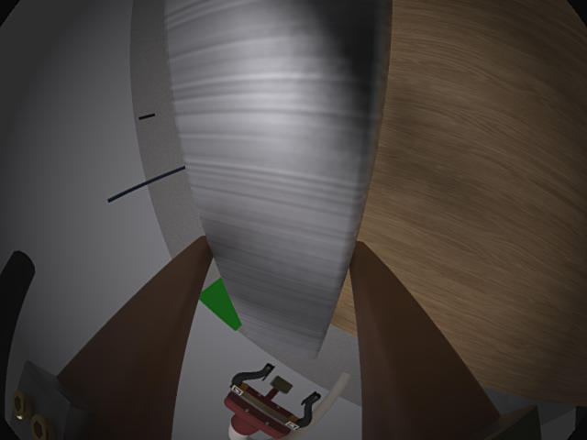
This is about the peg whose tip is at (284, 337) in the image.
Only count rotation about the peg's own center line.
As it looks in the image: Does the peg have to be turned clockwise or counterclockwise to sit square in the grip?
counterclockwise
